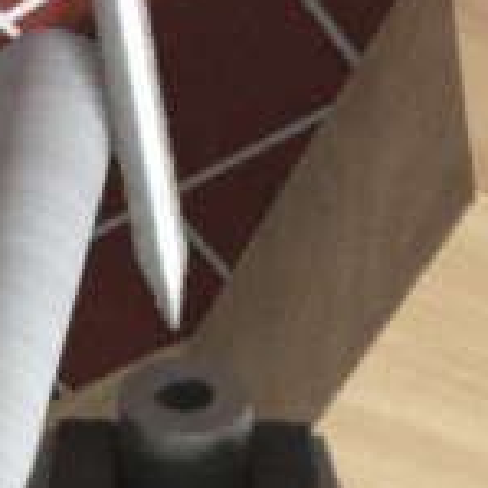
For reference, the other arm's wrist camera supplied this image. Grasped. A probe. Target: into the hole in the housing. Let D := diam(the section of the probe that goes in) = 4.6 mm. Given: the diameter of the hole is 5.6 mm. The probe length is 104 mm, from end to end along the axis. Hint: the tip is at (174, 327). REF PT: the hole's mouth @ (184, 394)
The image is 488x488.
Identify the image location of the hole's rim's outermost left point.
(154, 394)
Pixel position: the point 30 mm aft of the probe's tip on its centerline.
(120, 8)
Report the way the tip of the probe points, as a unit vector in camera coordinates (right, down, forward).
[0.16, 0.97, 0.20]
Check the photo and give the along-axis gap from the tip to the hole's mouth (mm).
4.8 mm
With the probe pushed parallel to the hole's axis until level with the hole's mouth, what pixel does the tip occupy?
(174, 370)
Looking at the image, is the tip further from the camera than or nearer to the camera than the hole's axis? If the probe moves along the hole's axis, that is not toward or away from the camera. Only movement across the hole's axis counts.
Further
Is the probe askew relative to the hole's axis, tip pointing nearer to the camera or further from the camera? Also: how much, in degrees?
Nearer, 16°
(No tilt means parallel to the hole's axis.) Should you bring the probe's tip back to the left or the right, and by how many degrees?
The left, 10°
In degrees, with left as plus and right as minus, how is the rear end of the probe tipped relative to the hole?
+10°
